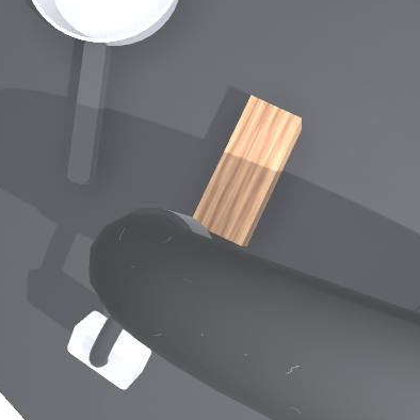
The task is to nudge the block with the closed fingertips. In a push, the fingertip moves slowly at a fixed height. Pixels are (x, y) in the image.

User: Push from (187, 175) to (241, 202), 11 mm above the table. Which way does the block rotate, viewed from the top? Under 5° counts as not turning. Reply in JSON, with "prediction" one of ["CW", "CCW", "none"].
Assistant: {"prediction": "CCW"}
